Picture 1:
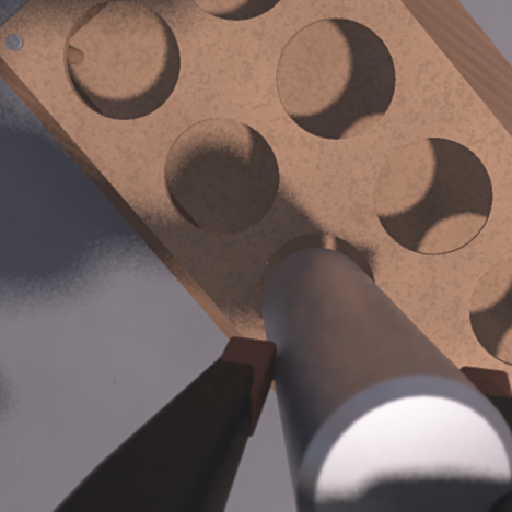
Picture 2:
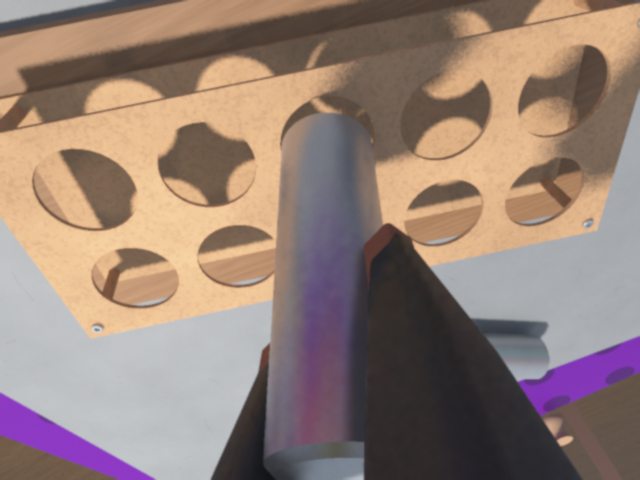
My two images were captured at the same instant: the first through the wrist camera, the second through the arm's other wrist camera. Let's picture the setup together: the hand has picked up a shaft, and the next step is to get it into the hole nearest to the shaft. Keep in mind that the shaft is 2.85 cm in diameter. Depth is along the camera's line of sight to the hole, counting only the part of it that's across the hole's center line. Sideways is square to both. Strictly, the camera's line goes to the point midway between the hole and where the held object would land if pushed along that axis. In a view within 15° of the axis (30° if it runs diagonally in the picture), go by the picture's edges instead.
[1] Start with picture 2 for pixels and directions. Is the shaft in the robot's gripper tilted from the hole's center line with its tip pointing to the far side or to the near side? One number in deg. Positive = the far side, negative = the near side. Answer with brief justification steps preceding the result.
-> Tip at [326, 146]
50 mm back along its center line: [331, 276]
If it were straight, that would be at [360, 244]
The difference has a component of 25.1 px to the far side
At about 3.08 px/mm, that's 25.1 / 3.08 = 8.1 mm
Its rear end leans asin(8.1 / 50) = 9° that way, so its tip points to the near side
Answer: -9
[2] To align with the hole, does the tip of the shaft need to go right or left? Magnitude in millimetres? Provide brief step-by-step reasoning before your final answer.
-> Tip at [326, 146], hole at [327, 142]
Gap along the axis ≈ 4.4 mm
Pushed straight in, it lands at [324, 140]
Its miss has a component of 2.5 px left
Scale that way ≈ 3.08 px/mm
Offset = 2.5 / 3.08 = 0.8 mm
Answer: Right, 0.8 mm
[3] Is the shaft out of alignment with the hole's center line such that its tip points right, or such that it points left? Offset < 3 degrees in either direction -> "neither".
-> Right
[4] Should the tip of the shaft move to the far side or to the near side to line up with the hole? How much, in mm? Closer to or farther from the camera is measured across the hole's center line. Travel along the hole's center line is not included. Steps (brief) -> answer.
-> Picture 2: tip at [326, 146], hole at [327, 142]
Picture 1: tip at [315, 299], hole at [317, 290]
Let g be the gap along the axis, d the offset away from picture 2's camera, and s the offset to the right in picture 2
s ≈ -0.8 mm
In picture 2 it looks 1.1 mm out along the axis: 0.47 g + 0.88 d + 0.01 s = 1.1
In picture 1 it looks 2.4 mm out along the axis: 0.27 g - 0.93 d - 0.25 s = 2.4
Solving: g = 4.4 mm, d = -1.1 mm
Answer: Far side, 1.1 mm
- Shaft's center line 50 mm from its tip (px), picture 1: [349, 366]
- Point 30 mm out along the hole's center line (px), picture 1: [302, 323]
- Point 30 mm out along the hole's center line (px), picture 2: [345, 191]
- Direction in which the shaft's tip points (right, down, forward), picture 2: [-0.02, -0.77, 0.64]
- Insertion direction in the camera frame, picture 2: [-0.15, -0.61, 0.78]
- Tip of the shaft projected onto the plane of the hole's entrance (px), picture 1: [317, 295]
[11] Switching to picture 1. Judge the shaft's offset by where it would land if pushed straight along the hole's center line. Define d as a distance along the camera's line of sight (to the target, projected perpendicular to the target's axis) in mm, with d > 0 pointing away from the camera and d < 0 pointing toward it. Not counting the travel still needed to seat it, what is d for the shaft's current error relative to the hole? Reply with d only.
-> 1.3
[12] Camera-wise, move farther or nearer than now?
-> Nearer
